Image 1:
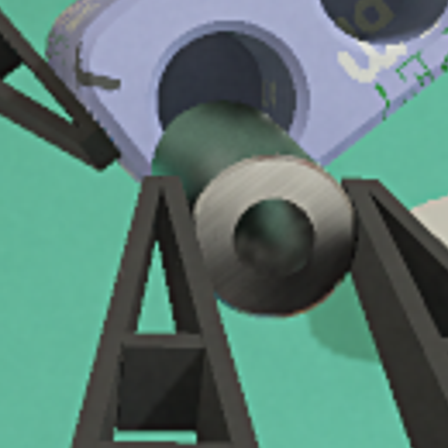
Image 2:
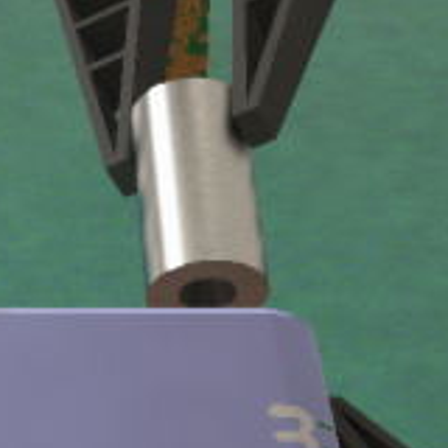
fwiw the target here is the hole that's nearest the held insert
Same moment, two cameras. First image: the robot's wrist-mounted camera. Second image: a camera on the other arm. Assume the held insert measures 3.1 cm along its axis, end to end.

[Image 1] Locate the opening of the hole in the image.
(228,101)
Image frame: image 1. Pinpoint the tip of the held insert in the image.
(222,170)
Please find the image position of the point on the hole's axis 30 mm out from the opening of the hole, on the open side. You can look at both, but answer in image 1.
(283,122)
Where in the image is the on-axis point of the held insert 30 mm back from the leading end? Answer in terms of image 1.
(272,236)
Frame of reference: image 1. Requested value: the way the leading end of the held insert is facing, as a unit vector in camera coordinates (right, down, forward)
[0.01, -0.13, 0.99]
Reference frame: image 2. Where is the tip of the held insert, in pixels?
(207,294)
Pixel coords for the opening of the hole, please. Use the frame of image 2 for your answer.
(178,370)
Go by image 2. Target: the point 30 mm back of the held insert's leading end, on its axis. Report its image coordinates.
(187,115)
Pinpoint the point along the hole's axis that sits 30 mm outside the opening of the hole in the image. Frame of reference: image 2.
(145,168)
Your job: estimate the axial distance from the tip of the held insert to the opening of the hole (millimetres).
13 mm
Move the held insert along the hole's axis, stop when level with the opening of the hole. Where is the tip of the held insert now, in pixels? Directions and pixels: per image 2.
(222,382)
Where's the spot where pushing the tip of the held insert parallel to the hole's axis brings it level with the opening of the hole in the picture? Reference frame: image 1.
(203,159)
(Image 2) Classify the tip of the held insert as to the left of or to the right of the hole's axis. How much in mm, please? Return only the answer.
right, 5 mm
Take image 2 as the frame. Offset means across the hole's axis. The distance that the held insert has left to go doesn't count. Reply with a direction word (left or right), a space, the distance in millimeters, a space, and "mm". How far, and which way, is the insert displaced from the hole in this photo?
right 5 mm
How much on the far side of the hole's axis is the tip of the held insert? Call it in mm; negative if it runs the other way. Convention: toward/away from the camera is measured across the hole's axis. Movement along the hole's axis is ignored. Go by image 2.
+5
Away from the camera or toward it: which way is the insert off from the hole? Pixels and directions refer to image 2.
away
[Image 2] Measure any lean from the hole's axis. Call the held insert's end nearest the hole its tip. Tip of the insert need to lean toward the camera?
No
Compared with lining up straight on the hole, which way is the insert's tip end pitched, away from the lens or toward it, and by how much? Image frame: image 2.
Toward the lens, 5°
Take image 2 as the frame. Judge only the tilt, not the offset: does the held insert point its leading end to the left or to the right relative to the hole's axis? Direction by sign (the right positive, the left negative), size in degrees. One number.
-3
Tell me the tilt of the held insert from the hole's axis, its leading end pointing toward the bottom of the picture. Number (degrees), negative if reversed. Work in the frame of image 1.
-6
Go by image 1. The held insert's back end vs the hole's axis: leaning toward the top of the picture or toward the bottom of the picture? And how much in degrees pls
down, 6 degrees
